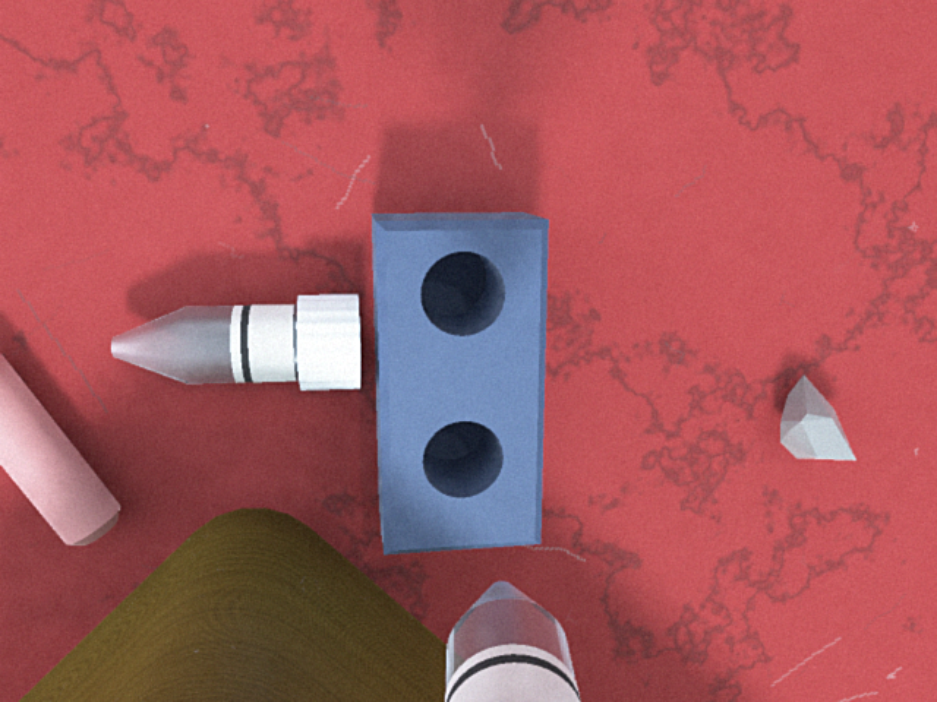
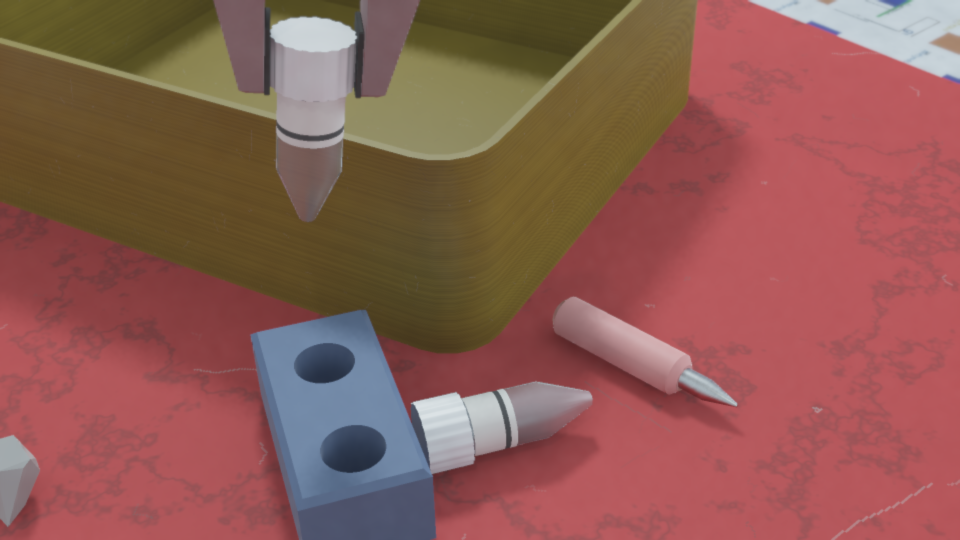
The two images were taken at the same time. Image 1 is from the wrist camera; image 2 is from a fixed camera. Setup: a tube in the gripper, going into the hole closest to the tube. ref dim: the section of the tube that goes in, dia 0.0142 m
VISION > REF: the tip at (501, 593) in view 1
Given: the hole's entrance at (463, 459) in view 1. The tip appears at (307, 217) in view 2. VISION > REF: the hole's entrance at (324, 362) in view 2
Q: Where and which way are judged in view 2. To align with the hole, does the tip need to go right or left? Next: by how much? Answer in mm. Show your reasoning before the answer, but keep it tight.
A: Tip at (307, 217), hole at (324, 362)
Gap along the axis ≈ 40.7 mm
Pushed straight in, it lands at (325, 354)
Its miss has a component of 1.7 px right
Scale that way ≈ 4.13 px/mm
Offset = 1.7 / 4.13 = 0.4 mm
Final answer: 0.4 mm left
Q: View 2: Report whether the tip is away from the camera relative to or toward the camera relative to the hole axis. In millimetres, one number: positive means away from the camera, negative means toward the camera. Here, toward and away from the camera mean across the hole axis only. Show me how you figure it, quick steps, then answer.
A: View 2: tip at (307, 217), hole at (324, 362)
View 1: tip at (501, 593), hole at (463, 459)
Let g be the gap along the axis, d the offset away from view 2's camera, and s the offset to the right in view 2
s ≈ 0.4 mm
In view 2 it looks 32.8 mm out along the axis: 0.76 g + 0.66 d = 32.8
In view 1 it looks 18.1 mm out along the axis: 0.39 g + 0.82 d - 0.43 s = 18.1
Solving: g = 40.6 mm, d = 3.0 mm
Final answer: 3.0
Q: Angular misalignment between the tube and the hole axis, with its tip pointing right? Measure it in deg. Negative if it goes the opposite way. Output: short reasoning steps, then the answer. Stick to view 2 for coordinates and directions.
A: Tip at (307, 217)
30 mm back along its center line: (311, 96)
If it were straight, that would be at (292, 99)
The difference has a component of 19.6 px right
At about 4.8 px/mm, that's 19.6 / 4.8 = 4.1 mm
Its back end leans asin(4.1 / 30) = 8° that way, so its tip points left
Final answer: -8
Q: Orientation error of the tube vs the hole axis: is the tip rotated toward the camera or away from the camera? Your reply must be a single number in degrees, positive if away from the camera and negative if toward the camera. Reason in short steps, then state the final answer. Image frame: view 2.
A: Tip at (307, 217)
30 mm back along its center line: (311, 96)
If it were straight, that would be at (292, 99)
The difference has a component of 2.2 px away from the camera
At about 2.28 px/mm, that's 2.2 / 2.28 = 1.0 mm
Its back end leans asin(1.0 / 30) = 2° that way, so its tip points toward the camera
Final answer: -2
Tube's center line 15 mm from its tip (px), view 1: (508, 664)
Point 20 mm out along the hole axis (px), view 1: (481, 506)
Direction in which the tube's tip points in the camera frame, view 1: [-0.01, -0.24, 0.97]
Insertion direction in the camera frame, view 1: [-0.15, -0.22, 0.96]
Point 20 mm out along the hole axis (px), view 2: (316, 298)
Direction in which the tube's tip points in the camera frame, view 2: [-0.11, 0.83, 0.55]
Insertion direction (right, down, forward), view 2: [0.02, 0.80, 0.60]
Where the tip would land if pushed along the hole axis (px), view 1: (458, 475)
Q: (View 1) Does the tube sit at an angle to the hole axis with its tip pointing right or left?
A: Right
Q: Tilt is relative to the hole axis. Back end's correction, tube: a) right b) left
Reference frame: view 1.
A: a
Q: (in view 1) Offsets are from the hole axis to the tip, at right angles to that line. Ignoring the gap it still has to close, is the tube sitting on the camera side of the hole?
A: No
